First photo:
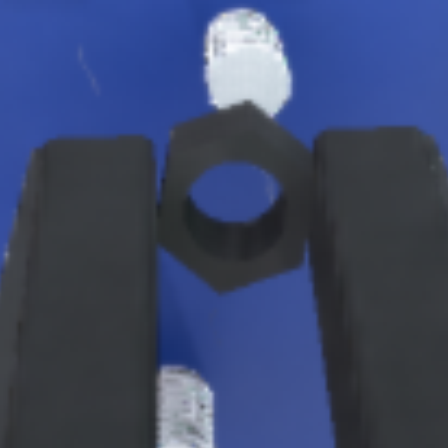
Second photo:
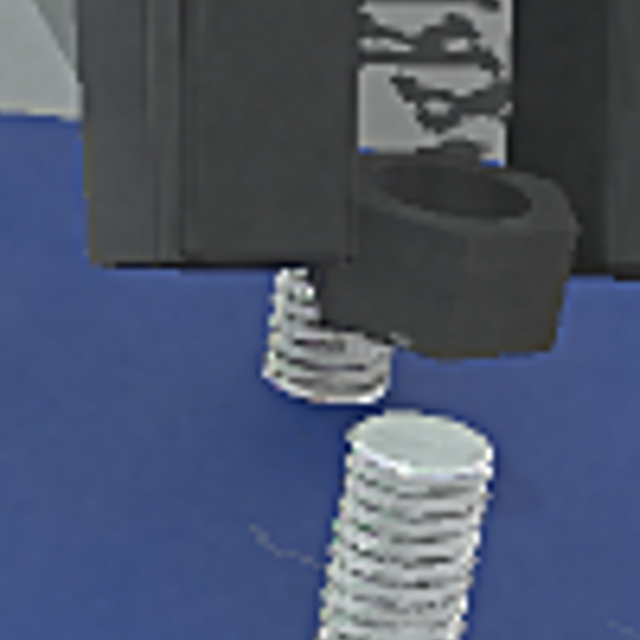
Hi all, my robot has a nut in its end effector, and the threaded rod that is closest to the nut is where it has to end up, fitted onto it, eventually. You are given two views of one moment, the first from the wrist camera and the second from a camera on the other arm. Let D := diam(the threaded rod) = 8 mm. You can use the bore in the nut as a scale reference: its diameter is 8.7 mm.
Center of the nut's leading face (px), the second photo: (427, 315)
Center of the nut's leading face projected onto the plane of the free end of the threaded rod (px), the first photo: (232, 157)
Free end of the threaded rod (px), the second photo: (422, 441)
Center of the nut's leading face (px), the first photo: (234, 176)
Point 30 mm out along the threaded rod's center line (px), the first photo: (279, 234)

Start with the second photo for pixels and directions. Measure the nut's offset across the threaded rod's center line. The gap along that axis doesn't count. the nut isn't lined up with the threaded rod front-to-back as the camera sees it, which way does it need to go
forward, toward the camera

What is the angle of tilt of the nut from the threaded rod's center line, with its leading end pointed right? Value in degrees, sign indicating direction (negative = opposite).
-1
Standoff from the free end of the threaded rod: 4.1 mm

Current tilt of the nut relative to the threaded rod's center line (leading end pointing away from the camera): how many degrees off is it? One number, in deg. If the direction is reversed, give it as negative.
-2

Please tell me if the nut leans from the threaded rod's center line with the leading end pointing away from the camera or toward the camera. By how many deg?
Toward, 2°
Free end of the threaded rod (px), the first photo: (249, 84)
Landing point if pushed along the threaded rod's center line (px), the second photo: (415, 388)
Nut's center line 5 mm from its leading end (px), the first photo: (235, 202)

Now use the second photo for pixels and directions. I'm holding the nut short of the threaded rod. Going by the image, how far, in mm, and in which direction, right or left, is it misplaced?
0.9 mm, left

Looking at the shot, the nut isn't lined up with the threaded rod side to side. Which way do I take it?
Right
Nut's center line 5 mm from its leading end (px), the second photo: (445, 224)
